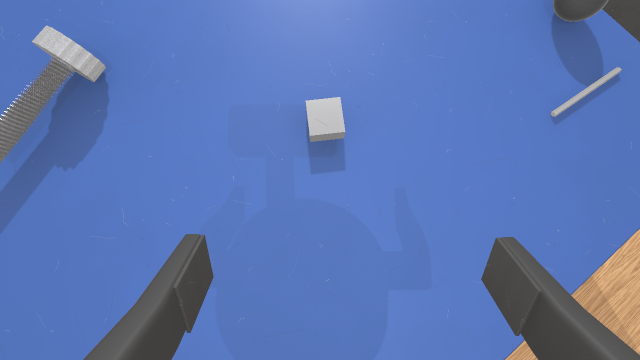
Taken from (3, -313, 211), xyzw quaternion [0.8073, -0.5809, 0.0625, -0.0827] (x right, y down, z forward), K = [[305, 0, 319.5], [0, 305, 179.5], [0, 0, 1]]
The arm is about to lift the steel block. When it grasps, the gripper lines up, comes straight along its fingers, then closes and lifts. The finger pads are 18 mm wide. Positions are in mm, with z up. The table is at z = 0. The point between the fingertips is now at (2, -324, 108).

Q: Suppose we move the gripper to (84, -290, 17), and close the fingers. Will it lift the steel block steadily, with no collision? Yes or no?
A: Yes

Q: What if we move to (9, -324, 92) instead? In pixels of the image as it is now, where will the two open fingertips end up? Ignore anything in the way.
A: (230, 238) and (468, 240)

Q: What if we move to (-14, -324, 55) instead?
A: (234, 285) and (421, 287)

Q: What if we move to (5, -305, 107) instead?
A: (160, 230) and (432, 233)

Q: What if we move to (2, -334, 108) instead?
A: (239, 266) and (519, 269)

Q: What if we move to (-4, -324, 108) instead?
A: (201, 276) and (483, 279)

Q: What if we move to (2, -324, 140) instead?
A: (159, 261) and (565, 265)
